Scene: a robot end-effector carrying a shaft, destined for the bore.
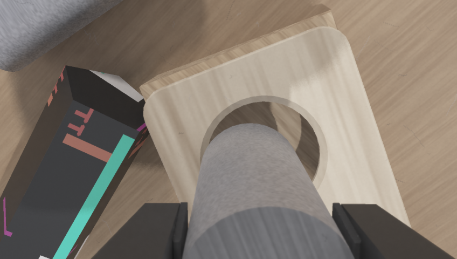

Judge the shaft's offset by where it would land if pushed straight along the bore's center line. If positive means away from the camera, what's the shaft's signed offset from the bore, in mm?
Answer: +2.5 mm

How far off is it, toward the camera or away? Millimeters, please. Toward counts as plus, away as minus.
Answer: -2.5 mm

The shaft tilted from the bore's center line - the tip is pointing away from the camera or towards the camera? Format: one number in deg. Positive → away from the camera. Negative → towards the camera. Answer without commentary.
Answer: +3

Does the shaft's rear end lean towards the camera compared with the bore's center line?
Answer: yes

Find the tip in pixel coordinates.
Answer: [249, 171]

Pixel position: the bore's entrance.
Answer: [263, 158]

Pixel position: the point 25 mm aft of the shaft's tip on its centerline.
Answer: [253, 198]

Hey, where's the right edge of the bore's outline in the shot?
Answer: [320, 147]

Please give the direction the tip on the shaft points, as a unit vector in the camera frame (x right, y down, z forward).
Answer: [0.00, -0.18, 0.98]

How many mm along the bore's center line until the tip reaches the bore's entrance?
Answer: 1.9 mm

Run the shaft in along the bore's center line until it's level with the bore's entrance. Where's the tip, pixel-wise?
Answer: [249, 169]

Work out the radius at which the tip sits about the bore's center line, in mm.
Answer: 5.4

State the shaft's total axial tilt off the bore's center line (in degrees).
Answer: 3
